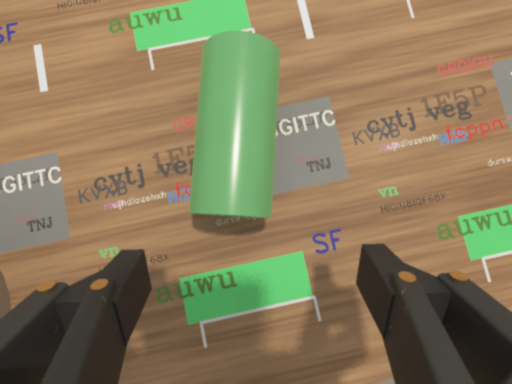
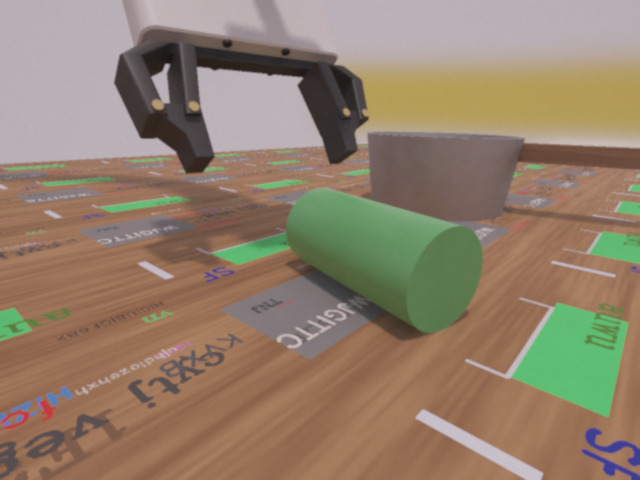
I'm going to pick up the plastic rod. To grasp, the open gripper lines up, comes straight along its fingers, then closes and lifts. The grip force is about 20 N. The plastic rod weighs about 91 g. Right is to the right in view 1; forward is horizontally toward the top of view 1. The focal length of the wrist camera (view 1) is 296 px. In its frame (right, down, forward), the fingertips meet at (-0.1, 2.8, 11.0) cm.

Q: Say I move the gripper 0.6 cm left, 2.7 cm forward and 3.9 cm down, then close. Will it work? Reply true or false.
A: true
